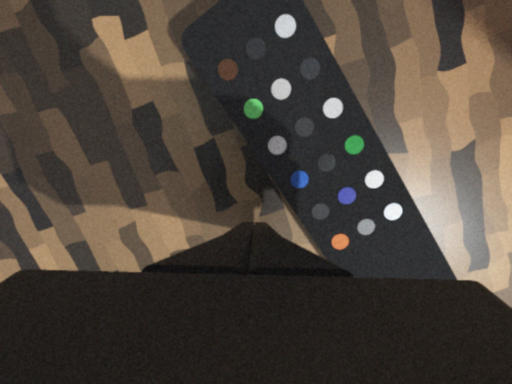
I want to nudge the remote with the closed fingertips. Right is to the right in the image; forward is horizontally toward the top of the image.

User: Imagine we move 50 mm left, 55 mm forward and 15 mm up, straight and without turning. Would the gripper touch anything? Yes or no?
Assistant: No

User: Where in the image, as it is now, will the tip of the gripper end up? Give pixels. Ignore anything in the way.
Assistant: (104, 103)

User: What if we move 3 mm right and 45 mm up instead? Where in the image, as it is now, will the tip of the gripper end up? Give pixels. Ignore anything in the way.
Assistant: (259, 299)
